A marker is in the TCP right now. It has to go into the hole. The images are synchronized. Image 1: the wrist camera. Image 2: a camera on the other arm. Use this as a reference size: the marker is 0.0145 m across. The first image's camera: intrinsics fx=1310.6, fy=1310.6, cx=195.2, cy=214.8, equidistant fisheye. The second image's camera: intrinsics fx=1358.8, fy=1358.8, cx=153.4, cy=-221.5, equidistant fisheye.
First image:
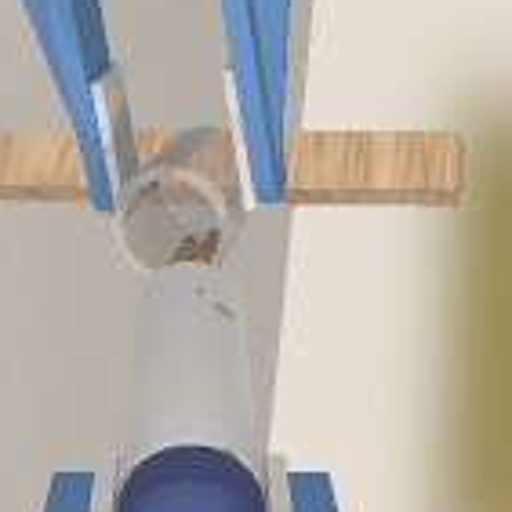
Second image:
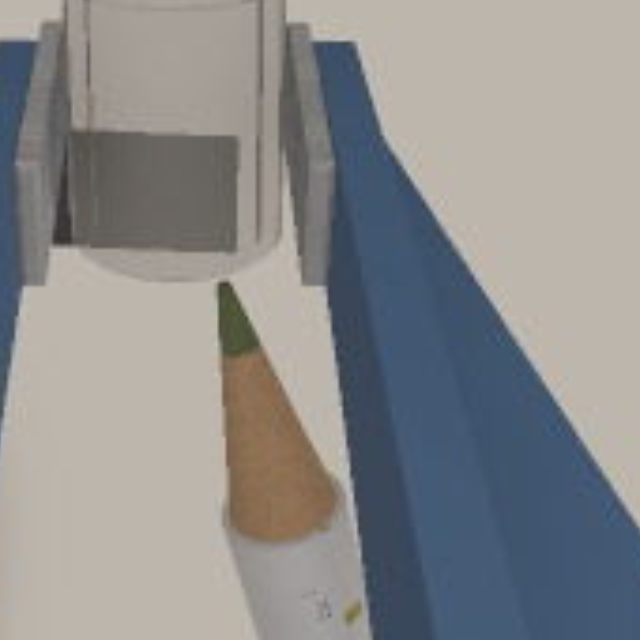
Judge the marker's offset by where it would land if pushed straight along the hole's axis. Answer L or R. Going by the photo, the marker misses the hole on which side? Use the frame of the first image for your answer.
R
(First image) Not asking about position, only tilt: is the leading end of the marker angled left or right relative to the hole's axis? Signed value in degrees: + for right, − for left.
-13
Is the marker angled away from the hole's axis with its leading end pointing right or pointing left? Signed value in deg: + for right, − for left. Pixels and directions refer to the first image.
-13
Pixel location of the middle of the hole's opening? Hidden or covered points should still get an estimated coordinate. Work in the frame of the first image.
(170, 227)
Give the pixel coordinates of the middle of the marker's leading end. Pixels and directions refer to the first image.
(189, 239)
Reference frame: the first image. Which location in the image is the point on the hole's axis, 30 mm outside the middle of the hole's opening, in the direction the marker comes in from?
(123, 286)
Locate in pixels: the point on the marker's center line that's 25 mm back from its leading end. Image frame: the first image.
(190, 292)
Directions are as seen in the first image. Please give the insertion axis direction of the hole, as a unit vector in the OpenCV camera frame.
[0.21, -0.28, 0.94]
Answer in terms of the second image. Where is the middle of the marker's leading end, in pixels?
(223, 284)
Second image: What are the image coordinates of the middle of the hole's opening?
(177, 231)
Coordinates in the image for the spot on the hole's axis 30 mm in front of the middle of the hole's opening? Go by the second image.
(179, 461)
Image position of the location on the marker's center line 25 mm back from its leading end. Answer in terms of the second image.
(270, 460)
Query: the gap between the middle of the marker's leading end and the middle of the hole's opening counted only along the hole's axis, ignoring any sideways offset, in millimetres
6.7
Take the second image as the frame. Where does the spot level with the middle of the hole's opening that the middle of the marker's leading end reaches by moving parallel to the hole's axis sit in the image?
(223, 228)
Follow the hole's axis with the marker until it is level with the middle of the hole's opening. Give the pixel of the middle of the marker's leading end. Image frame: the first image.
(198, 228)
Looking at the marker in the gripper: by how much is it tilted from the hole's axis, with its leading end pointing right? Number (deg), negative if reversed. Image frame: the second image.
-12
